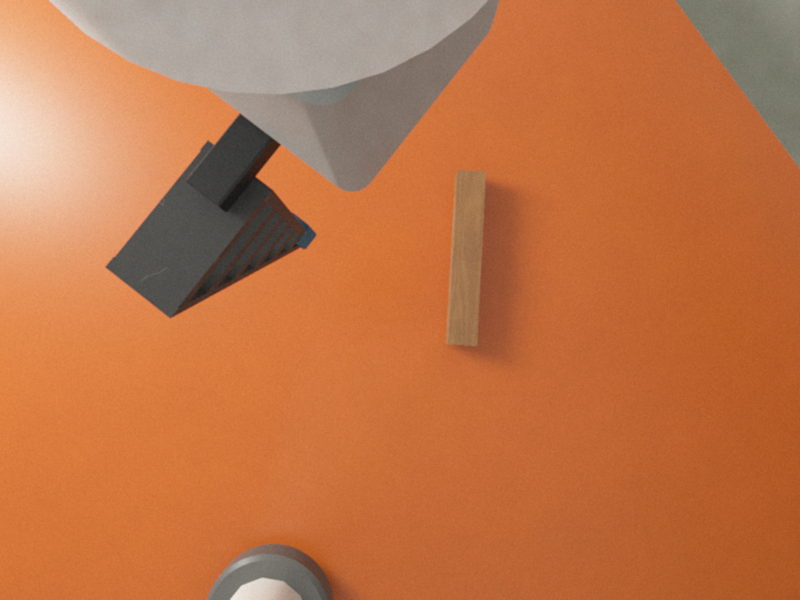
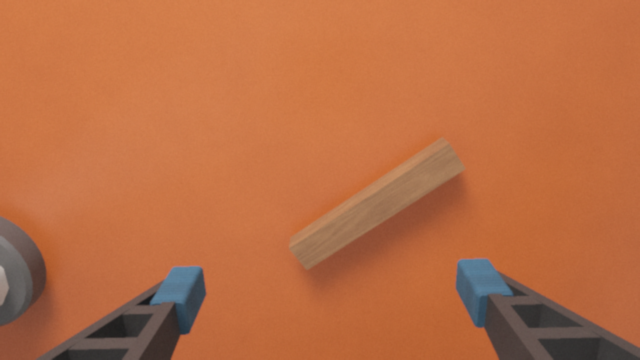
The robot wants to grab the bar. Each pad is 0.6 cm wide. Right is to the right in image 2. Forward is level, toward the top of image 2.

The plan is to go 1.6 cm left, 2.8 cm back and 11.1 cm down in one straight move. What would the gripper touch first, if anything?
Nothing
